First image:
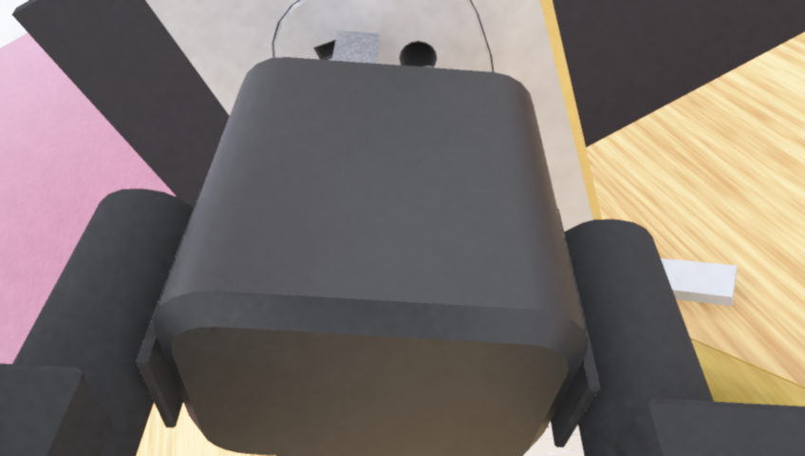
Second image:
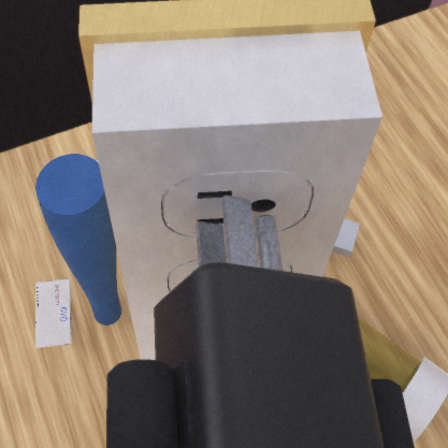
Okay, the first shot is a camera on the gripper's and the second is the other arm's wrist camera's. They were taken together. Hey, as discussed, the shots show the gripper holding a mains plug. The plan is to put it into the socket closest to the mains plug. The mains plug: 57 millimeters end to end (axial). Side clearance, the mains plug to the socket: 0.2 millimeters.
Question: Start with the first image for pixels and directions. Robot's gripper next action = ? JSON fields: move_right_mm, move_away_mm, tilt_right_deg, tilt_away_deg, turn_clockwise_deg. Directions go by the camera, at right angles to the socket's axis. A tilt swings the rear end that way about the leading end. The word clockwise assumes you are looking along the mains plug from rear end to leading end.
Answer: {"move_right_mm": -1.0, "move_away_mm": 0.5, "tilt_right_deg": 0, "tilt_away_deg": 0, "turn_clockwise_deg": -26}

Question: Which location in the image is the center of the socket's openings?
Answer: (384, 70)

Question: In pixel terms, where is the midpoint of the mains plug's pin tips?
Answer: (390, 74)

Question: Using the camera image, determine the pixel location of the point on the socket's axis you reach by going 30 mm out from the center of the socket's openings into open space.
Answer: (374, 196)

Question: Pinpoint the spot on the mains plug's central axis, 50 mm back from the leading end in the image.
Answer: (373, 341)

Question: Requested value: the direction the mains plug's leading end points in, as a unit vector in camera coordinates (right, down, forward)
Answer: [0.02, -0.72, 0.70]

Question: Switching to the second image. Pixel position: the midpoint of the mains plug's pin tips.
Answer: (242, 214)

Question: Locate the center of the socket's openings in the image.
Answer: (236, 207)

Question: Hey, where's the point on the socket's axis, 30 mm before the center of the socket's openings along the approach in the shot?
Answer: (251, 339)

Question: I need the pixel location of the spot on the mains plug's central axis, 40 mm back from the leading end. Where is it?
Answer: (263, 400)

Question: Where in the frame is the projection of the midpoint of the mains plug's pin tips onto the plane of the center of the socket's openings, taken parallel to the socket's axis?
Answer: (241, 207)

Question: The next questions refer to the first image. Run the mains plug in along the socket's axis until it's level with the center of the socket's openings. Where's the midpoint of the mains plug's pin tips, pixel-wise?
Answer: (390, 68)
